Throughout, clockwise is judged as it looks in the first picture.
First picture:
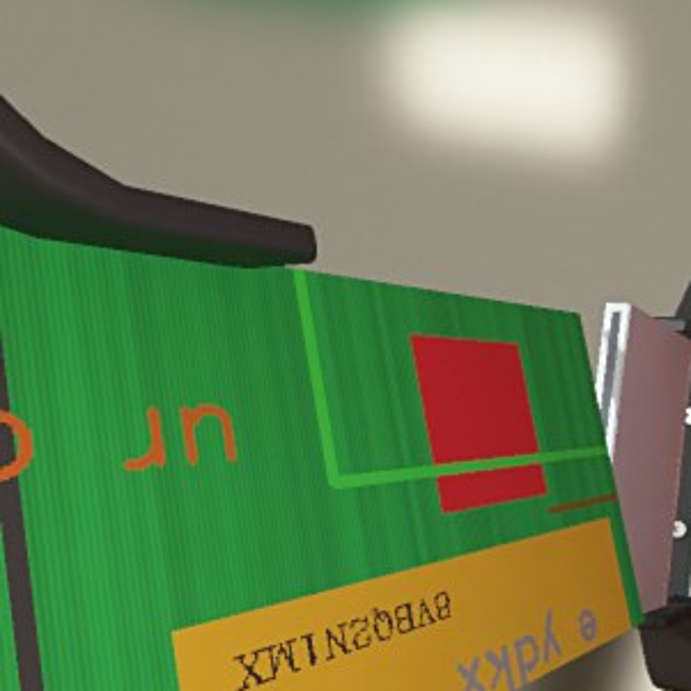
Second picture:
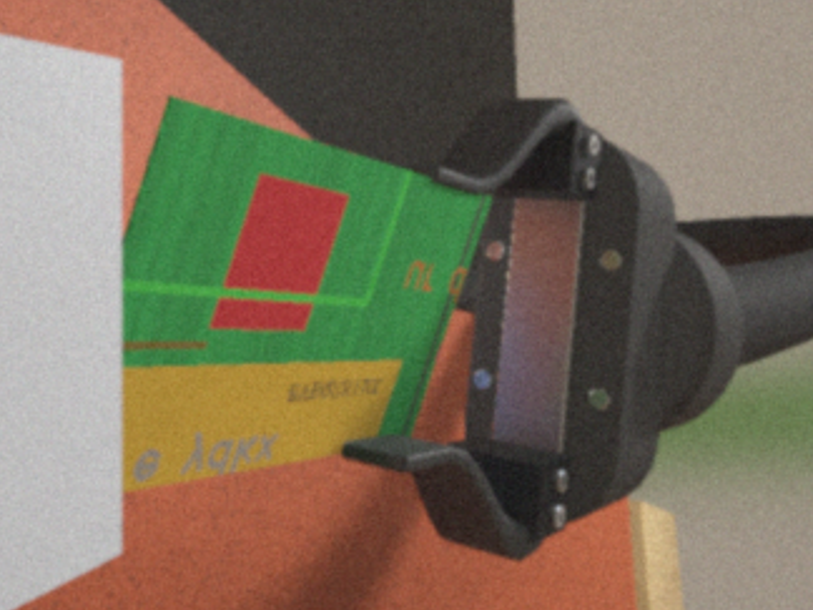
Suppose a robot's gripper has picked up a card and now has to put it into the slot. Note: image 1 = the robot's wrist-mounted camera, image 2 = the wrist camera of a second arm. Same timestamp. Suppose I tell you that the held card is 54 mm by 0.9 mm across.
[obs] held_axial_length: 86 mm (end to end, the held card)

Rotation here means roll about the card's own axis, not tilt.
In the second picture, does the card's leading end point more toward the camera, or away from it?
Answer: Toward
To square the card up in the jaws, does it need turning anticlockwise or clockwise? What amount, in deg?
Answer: 15 deg clockwise
